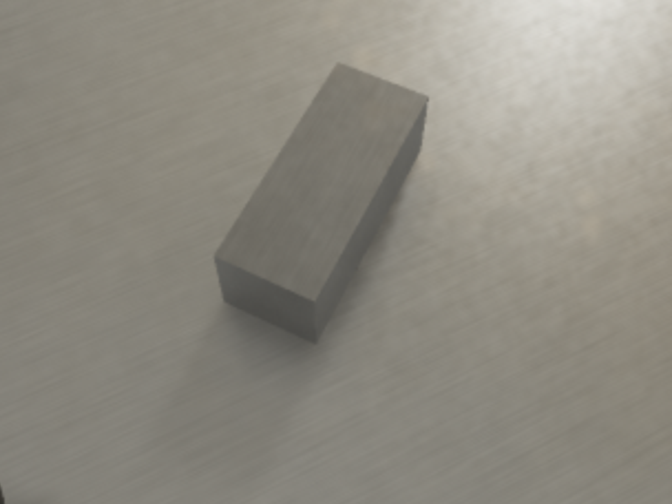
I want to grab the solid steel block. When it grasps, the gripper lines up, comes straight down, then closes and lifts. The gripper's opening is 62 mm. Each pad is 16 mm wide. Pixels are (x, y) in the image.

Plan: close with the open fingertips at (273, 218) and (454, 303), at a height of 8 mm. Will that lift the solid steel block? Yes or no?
No
